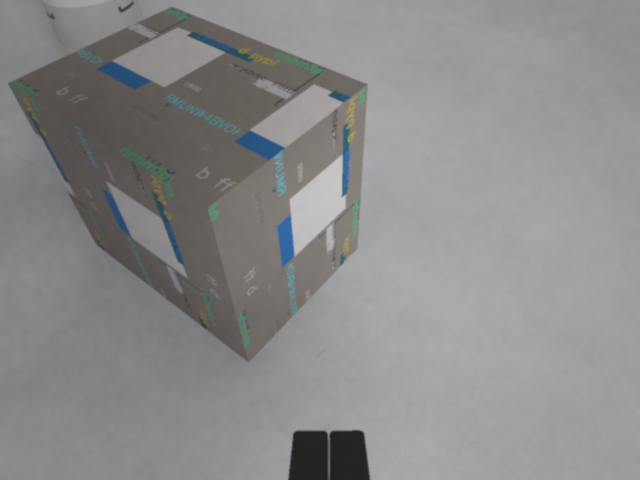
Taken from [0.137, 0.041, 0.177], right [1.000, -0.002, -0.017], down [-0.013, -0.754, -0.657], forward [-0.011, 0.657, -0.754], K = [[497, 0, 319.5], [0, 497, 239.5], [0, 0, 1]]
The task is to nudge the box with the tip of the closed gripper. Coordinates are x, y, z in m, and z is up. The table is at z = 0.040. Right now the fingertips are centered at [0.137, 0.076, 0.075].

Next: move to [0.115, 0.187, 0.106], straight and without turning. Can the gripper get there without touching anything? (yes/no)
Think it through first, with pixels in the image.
Path of the gripper's tip: [328, 444] to [250, 33]
Height above the table: 0.035 m to 0.066 m
After 0.049 m, a finger hits the box at [260, 221].
Answer: no
